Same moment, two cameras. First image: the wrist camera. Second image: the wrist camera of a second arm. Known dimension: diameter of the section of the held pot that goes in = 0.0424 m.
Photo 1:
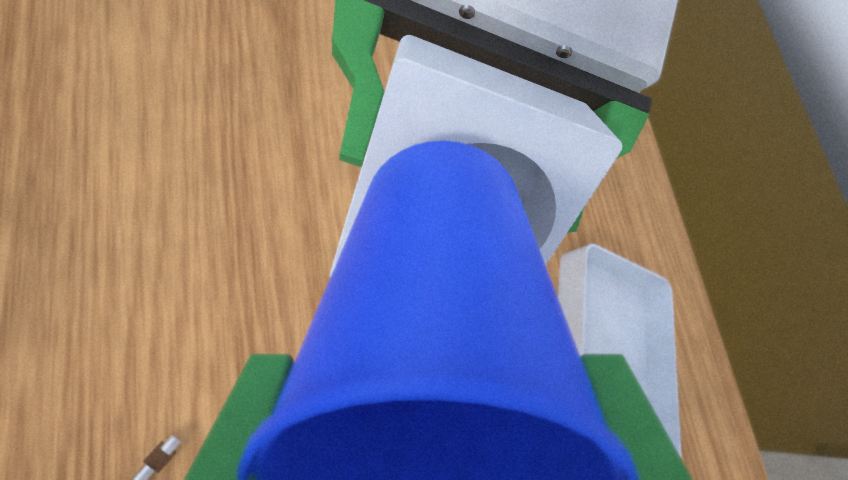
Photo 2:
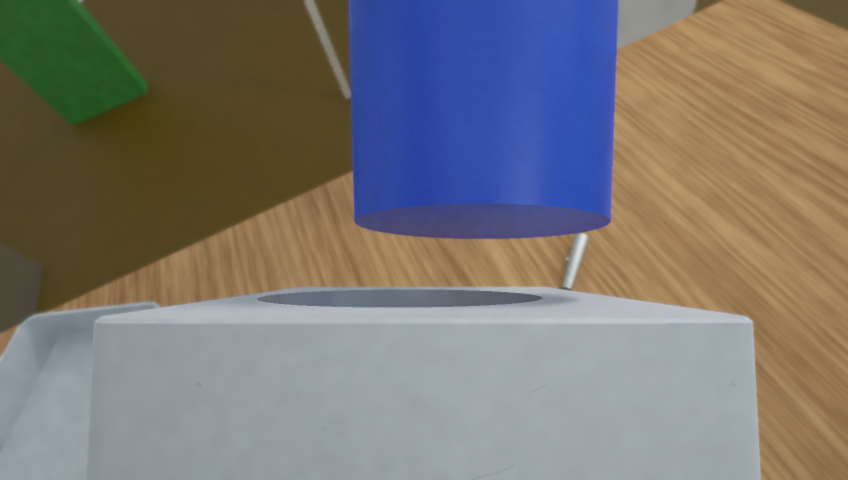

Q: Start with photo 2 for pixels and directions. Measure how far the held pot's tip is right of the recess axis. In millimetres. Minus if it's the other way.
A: +13.5
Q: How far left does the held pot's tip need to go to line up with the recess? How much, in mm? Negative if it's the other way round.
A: +13.5
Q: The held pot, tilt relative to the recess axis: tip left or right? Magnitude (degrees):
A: 1° left
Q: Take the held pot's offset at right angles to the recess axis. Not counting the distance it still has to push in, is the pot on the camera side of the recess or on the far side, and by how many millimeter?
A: On the camera side, 4.9 mm.
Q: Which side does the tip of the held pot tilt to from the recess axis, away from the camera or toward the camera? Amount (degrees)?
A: 2° toward
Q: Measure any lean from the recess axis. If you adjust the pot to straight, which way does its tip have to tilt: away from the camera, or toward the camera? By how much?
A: Away from the camera, 2 degrees
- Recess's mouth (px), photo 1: [474, 218]
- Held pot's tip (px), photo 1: [441, 212]
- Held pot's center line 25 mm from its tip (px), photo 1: [440, 270]
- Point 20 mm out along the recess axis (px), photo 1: [480, 257]
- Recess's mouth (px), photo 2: [402, 295]
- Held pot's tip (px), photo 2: [477, 226]
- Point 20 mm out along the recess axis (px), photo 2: [402, 187]
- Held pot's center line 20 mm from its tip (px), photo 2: [478, 114]
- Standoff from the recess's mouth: 12.3 mm
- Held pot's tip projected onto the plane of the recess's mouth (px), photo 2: [478, 297]
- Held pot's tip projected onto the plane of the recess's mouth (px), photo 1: [441, 191]
